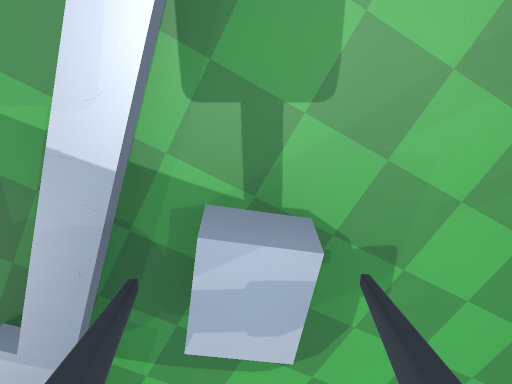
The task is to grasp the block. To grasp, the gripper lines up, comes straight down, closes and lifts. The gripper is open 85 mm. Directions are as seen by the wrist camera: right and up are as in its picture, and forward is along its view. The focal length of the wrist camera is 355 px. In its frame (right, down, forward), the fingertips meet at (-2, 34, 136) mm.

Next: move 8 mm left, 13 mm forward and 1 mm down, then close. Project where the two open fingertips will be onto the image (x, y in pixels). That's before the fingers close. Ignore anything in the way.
(128, 277) and (331, 273)

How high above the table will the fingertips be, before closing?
6 mm

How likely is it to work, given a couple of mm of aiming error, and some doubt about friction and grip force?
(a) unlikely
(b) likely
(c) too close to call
b

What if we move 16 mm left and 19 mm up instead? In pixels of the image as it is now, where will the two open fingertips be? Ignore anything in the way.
(96, 234) and (319, 230)

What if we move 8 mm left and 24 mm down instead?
(115, 347) and (338, 341)
